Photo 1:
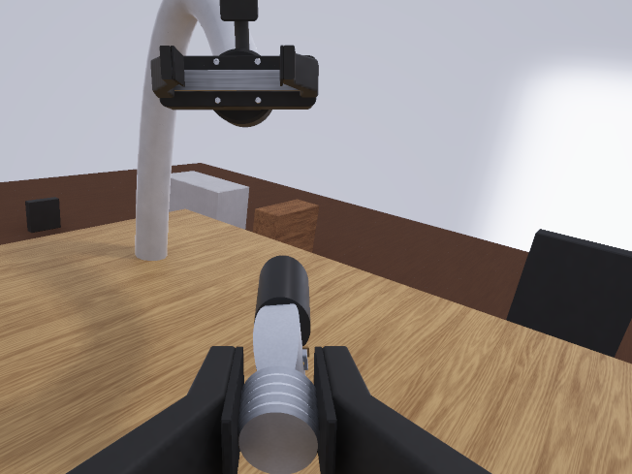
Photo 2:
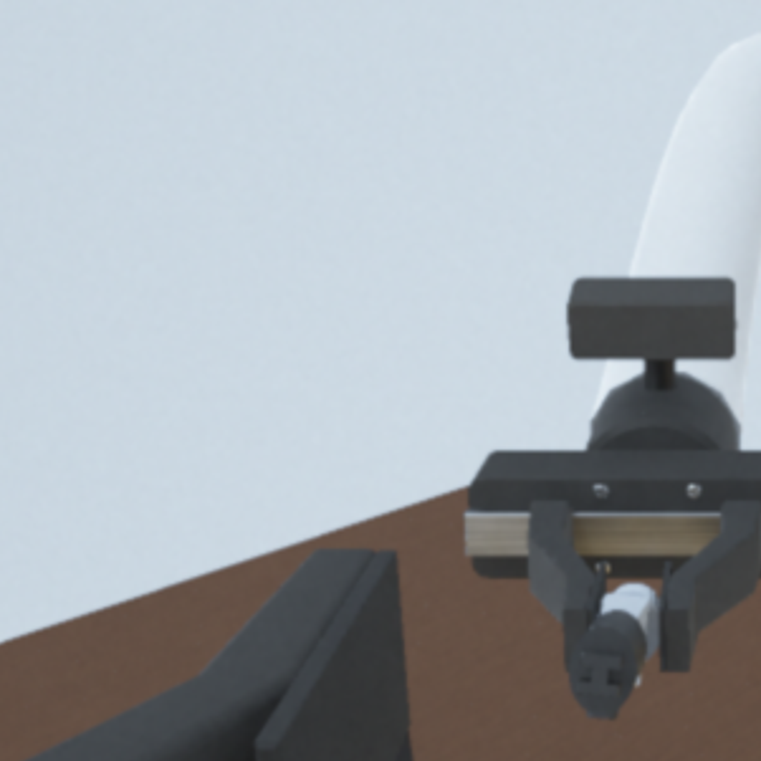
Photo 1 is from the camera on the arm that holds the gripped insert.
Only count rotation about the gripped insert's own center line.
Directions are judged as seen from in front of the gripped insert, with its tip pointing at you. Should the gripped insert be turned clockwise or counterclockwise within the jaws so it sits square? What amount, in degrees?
counterclockwise, 6 deg

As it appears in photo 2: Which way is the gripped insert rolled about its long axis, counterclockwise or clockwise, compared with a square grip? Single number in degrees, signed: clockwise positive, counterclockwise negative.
6
